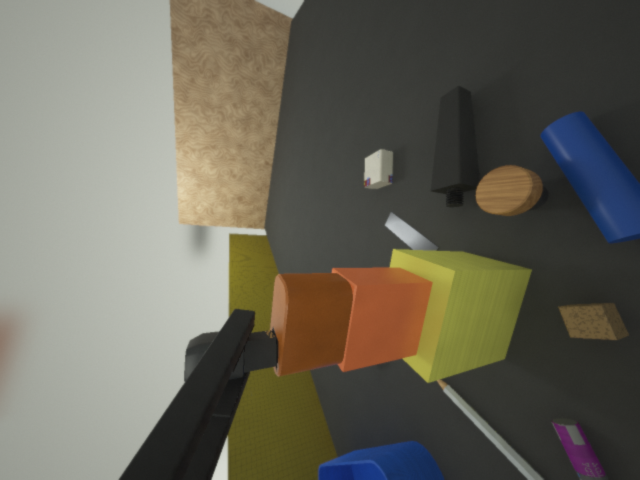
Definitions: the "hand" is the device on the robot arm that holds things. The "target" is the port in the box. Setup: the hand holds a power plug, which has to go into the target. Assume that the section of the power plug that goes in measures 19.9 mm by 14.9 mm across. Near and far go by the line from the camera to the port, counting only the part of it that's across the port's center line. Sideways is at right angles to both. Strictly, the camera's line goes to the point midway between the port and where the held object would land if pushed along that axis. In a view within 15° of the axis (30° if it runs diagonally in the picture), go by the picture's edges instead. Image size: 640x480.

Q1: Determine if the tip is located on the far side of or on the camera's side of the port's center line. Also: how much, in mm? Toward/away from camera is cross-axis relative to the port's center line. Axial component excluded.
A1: Can't tell exactly from this view: somewhere between 9.0 mm to the camera's side and 3.0 mm to the far side. A closer look or another angle would help.
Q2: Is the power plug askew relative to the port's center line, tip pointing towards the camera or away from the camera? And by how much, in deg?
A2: towards, 0.1°
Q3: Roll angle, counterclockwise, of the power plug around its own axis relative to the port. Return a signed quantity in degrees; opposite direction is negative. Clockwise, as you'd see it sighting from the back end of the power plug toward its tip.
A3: 16.3
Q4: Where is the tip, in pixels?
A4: (273, 346)
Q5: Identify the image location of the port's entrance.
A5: (274, 346)
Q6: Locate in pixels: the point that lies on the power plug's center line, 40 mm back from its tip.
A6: (198, 357)
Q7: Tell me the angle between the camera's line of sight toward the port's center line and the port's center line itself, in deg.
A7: 78.0°
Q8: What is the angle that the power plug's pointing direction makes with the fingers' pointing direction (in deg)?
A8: 68.3°
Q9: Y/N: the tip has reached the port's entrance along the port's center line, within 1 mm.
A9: yes
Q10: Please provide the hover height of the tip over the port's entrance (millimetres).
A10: 0.6 mm
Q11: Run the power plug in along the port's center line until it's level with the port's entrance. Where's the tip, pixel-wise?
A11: (274, 346)
